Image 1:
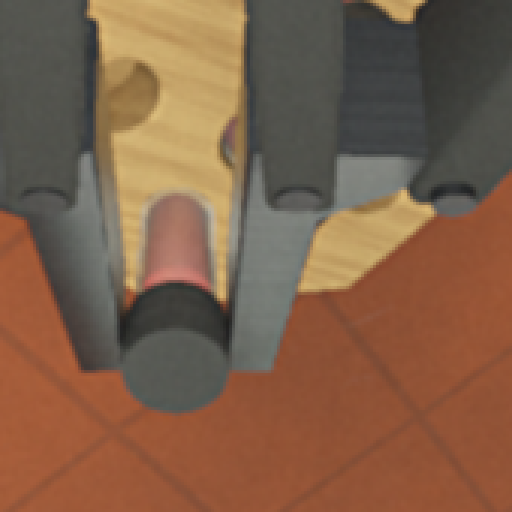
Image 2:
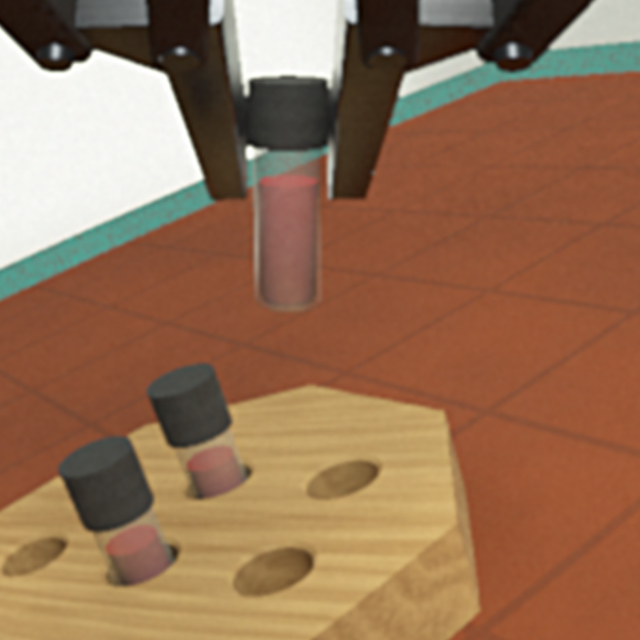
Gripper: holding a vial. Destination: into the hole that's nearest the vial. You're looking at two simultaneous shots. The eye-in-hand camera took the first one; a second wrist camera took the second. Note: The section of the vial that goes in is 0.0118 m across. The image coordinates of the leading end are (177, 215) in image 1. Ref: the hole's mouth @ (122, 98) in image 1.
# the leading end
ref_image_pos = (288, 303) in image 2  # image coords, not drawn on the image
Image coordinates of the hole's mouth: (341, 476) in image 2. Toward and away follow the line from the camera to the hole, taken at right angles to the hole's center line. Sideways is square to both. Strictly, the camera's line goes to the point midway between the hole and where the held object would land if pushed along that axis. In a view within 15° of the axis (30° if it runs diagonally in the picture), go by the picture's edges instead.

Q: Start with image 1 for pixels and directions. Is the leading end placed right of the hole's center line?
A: no
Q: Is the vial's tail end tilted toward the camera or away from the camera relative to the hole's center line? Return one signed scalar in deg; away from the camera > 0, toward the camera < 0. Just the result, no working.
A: -8
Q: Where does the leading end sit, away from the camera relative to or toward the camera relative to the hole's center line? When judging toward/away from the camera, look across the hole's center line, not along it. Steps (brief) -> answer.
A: Image 1: leading end at (177, 215), hole at (122, 98)
Image 2: leading end at (288, 303), hole at (341, 476)
Let g be the gap along the axis, d the offset away from image 1's camera, and s the offset to the right in image 1
s ≈ -2.0 mm
In image 1 it looks 20.4 mm out along the axis: 0.49 g + 0.87 d + 0.01 s = 20.4
In image 2 it looks 32.5 mm out along the axis: 0.89 g + 0.44 d - 0.15 s = 32.5
Solving: g = 34.1 mm, d = 4.3 mm
Answer: away
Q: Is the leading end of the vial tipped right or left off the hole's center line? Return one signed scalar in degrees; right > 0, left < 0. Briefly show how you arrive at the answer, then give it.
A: Leading end at (177, 215)
30 mm back along its center line: (175, 326)
If it were straight, that would be at (238, 323)
The difference has a component of 55.8 px left
At about 7.17 px/mm, that's 55.8 / 7.17 = 7.8 mm
Its tail end leans asin(7.8 / 30) = 15° that way, so its leading end points right
Answer: +15
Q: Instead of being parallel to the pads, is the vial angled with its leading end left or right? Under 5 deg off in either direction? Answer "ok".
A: ok
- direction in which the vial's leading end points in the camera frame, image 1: [0.00, -0.72, 0.70]
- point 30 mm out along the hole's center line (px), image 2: (294, 333)
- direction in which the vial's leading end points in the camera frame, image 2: [0.00, 0.94, 0.35]
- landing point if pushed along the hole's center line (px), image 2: (341, 465)
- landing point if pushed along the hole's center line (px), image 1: (122, 120)
